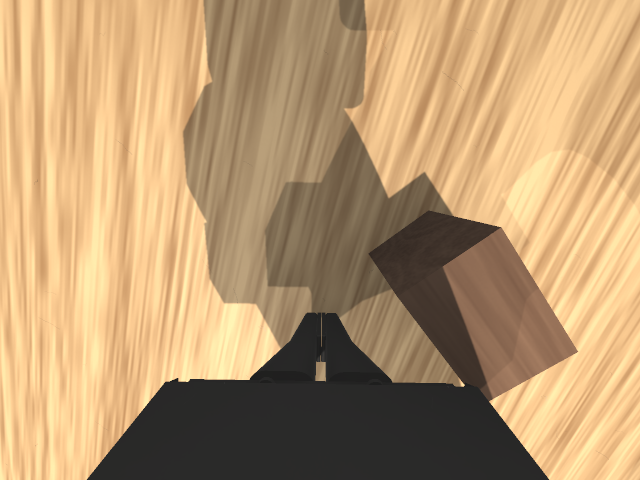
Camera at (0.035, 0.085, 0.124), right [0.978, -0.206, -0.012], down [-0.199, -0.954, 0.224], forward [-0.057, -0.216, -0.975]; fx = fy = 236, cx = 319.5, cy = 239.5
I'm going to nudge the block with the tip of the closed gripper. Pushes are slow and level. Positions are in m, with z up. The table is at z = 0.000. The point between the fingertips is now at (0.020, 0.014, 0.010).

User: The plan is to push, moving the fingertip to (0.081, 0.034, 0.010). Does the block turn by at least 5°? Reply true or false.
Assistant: true
